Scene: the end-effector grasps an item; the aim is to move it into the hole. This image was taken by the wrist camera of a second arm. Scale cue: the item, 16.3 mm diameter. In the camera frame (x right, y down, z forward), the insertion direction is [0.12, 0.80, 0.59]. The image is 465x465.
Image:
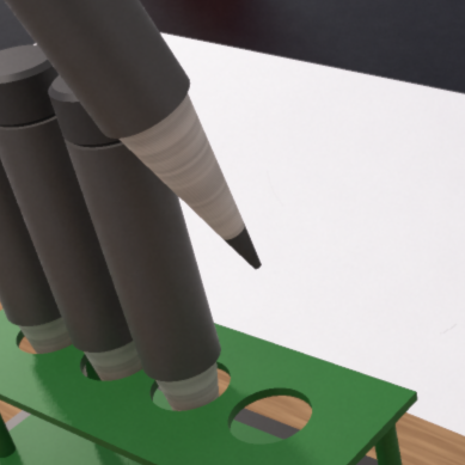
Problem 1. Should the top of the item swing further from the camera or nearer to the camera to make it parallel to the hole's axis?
Further
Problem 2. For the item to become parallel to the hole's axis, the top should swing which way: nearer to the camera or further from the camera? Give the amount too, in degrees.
Further, 5°
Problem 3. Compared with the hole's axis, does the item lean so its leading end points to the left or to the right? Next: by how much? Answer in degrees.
Right, 17°
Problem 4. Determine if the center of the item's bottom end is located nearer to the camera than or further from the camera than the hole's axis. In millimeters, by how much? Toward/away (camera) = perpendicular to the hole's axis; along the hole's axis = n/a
Further, 2.6 mm
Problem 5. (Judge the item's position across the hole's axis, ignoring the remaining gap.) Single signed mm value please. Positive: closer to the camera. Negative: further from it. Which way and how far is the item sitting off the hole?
-2.6
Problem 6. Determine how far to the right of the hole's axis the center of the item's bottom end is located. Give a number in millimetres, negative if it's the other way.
+4.6
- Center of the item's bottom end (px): (257, 266)
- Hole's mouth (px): (269, 415)
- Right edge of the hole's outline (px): (311, 404)
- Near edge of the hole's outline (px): (276, 441)
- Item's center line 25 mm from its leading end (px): (186, 163)
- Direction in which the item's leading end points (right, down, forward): [0.38, 0.64, 0.67]
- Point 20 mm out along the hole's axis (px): (249, 334)
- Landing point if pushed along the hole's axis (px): (290, 401)
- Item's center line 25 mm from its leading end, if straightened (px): (227, 142)
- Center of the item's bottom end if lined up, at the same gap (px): (234, 279)
